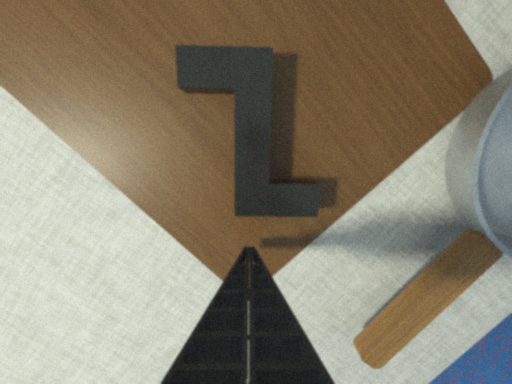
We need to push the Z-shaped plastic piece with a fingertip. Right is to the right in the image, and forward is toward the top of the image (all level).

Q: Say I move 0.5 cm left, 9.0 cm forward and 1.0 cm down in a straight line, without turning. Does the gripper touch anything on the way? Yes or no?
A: Yes
